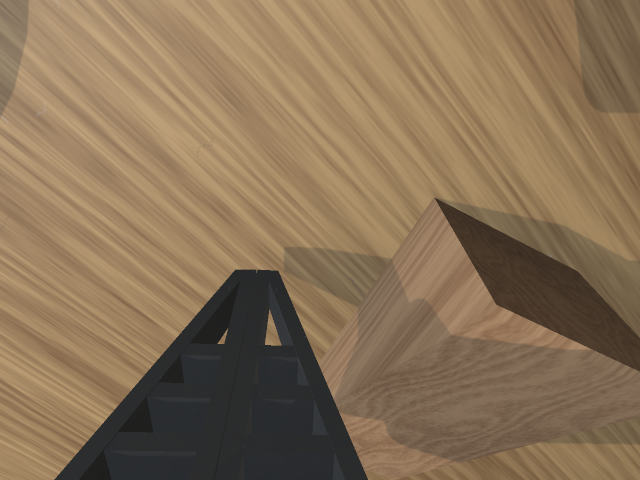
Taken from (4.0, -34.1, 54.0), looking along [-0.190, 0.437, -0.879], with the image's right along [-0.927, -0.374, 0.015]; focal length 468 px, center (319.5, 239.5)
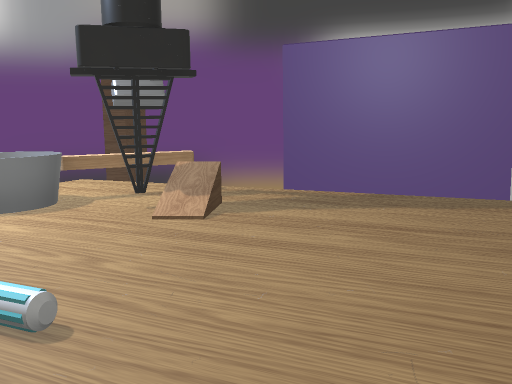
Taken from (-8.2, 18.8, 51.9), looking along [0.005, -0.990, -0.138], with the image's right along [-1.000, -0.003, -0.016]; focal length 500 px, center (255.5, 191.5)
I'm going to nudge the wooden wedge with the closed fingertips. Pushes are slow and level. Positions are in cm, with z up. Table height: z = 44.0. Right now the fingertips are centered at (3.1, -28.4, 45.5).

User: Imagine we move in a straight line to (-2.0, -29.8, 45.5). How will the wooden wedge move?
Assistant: It slides, and turns clockwise by about 30° (seen from above).
